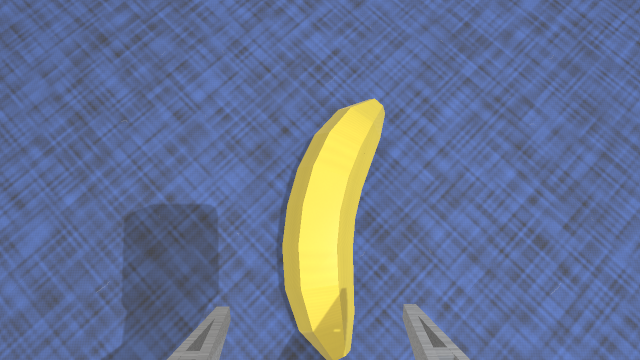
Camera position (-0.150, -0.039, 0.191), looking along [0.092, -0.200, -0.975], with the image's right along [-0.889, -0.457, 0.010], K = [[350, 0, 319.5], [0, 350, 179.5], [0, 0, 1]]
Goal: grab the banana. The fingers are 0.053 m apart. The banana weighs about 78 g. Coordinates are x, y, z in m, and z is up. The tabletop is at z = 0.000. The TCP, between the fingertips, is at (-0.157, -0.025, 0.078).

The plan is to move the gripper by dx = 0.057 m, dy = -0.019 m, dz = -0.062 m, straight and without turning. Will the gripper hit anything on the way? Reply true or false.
true

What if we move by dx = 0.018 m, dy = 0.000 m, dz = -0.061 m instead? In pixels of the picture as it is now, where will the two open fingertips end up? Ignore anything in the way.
(228, 275) and (338, 274)

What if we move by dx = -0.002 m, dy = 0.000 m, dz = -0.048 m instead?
(259, 298) and (379, 296)

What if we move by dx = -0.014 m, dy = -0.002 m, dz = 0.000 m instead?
(272, 328) and (446, 326)

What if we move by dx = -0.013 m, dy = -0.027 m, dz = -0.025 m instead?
(309, 254) and (445, 252)

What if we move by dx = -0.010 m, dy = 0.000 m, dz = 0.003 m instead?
(257, 331) and (436, 328)
